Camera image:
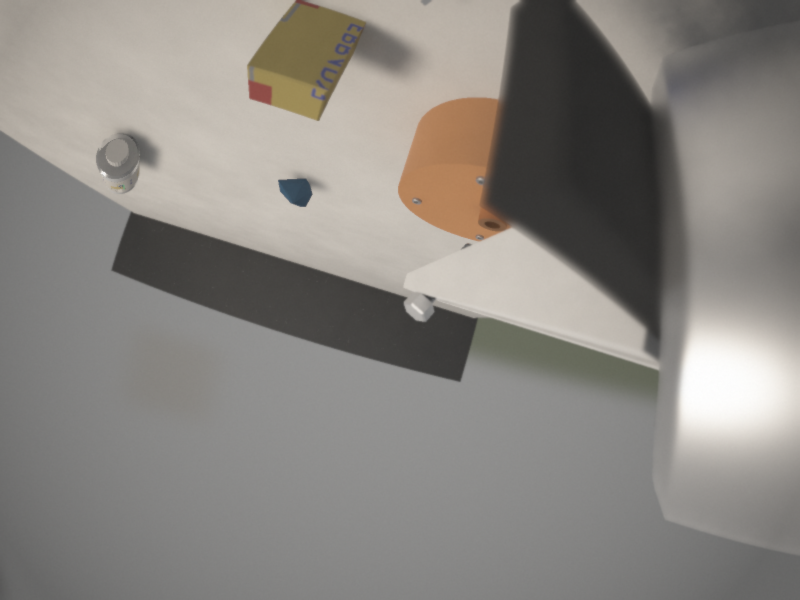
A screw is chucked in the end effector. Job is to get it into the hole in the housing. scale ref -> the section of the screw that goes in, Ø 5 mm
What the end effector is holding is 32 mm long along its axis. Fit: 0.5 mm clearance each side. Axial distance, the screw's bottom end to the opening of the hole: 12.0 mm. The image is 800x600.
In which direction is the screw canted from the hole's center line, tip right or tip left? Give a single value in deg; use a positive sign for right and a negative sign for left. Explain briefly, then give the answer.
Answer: Tip at [471, 248]
30 mm back along its center line: [417, 308]
If it were straight, that would be at [449, 332]
The difference has a component of 34.6 px left
At about 3.13 px/mm, that's 34.6 / 3.13 = 11.1 mm
Its back end leans asin(11.1 / 30) = 22° that way, so its tip points right
Answer: +22
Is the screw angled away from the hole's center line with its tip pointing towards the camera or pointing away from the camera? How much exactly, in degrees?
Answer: 22° away
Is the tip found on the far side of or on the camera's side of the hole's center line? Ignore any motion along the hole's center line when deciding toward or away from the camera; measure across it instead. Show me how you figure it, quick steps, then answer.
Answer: Tip at [471, 248], hole at [492, 225]
Gap along the axis ≈ 12.0 mm
Pushed straight in, it lands at [478, 217]
Its miss has a component of 4.3 px towards the camera
Scale that way ≈ 1.07 px/mm
Offset = 4.3 / 1.07 = 4.0 mm
Answer: camera's side
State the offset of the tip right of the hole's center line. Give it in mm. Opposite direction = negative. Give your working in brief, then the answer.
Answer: Tip at [471, 248], hole at [492, 225]
Gap along the axis ≈ 12.0 mm
Pushed straight in, it lands at [478, 217]
Its miss has a component of 15.4 px left
Scale that way ≈ 2.75 px/mm
Offset = 15.4 / 2.75 = 5.6 mm
Answer: -5.6
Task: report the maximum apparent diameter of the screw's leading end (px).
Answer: 14
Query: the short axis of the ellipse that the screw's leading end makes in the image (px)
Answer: 8
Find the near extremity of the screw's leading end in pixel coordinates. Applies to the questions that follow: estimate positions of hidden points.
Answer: [472, 244]
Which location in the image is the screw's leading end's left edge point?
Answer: [465, 245]
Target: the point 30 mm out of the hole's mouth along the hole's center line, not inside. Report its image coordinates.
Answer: [474, 304]
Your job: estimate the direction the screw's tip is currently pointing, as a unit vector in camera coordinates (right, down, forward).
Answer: [0.65, -0.67, 0.35]
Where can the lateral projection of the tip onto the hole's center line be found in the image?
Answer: [485, 255]
